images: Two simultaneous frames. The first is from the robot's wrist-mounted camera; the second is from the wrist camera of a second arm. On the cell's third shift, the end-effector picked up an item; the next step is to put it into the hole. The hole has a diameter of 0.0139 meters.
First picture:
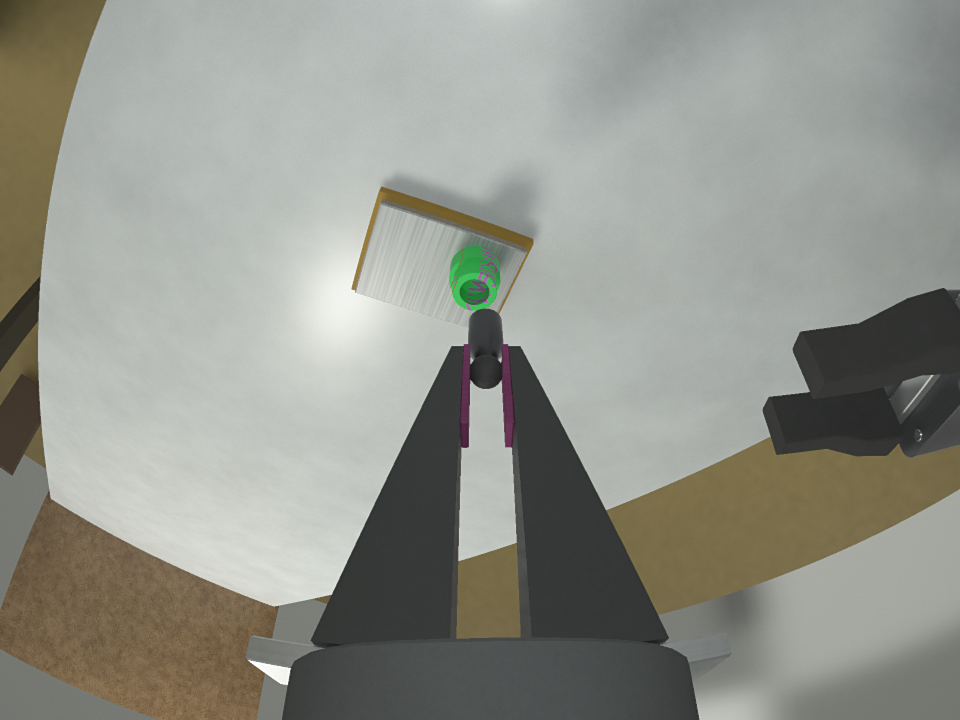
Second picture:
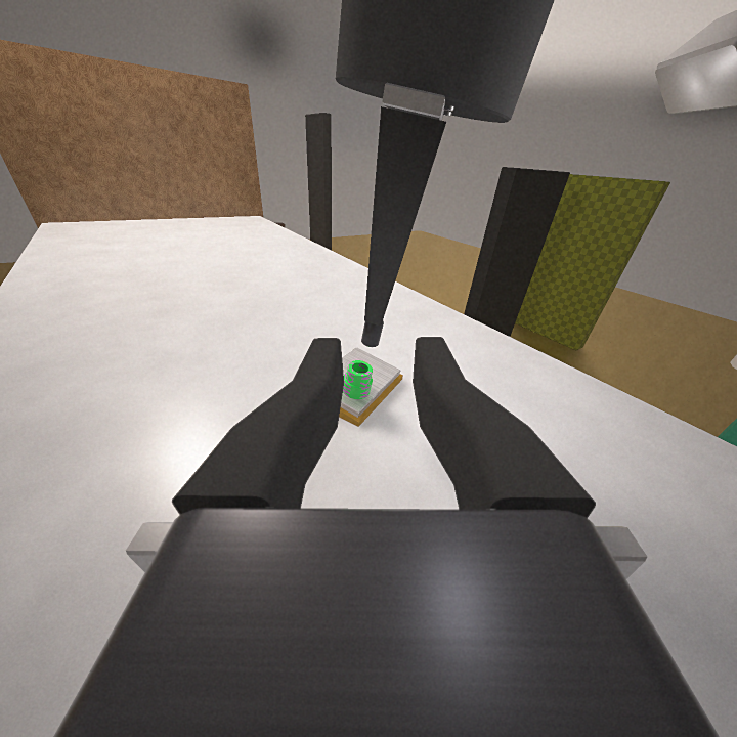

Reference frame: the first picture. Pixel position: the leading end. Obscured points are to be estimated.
(485, 321)

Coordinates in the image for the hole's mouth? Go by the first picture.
(474, 292)

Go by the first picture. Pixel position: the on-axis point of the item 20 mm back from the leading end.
(485, 351)

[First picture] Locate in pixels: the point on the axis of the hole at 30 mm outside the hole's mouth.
(473, 329)

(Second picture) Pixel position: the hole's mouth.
(360, 367)

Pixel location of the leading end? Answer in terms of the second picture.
(369, 342)

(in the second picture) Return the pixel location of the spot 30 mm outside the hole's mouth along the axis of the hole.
(366, 337)

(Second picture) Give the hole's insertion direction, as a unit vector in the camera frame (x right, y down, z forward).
[-0.18, 0.77, 0.61]

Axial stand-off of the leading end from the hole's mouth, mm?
30 mm

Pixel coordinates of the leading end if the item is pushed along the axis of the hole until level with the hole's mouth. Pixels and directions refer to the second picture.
(363, 372)

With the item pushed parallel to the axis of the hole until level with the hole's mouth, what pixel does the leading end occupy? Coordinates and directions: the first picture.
(484, 285)

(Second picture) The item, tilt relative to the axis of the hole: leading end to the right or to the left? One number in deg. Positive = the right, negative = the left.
0

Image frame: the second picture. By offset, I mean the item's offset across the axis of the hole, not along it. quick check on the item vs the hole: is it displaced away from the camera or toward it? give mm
toward the camera, 5 mm

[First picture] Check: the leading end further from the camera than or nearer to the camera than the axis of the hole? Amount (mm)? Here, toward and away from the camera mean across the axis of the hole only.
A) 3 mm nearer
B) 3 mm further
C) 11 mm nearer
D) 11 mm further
A
